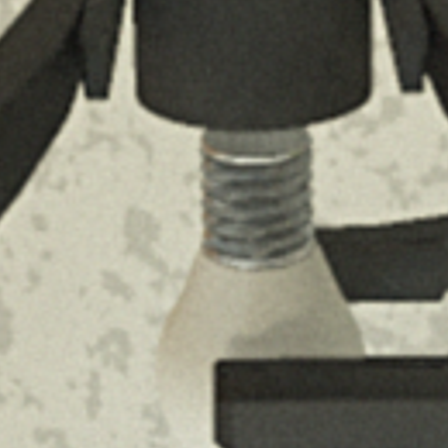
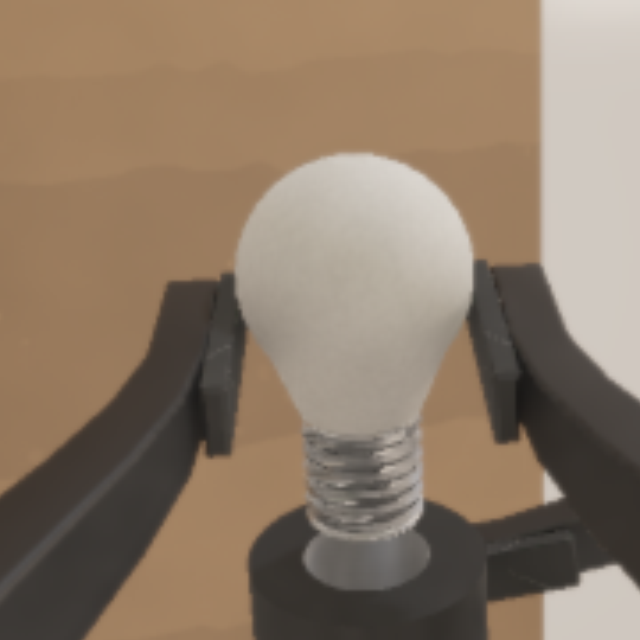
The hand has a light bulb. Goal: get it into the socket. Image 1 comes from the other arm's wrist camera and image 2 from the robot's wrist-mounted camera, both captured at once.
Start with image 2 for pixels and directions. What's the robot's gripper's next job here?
It's lined up and straight, so push it straight in.
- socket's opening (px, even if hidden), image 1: (254, 87)
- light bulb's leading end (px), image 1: (256, 134)
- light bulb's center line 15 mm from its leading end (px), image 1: (259, 271)
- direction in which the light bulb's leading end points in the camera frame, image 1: [-0.02, -0.98, -0.17]
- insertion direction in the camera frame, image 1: [-0.02, -0.98, -0.18]
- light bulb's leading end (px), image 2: (365, 512)
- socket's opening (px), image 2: (367, 554)
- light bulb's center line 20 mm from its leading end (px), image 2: (357, 329)
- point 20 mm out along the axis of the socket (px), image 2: (358, 376)
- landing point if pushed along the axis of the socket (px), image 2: (367, 554)
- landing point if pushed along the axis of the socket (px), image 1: (254, 87)
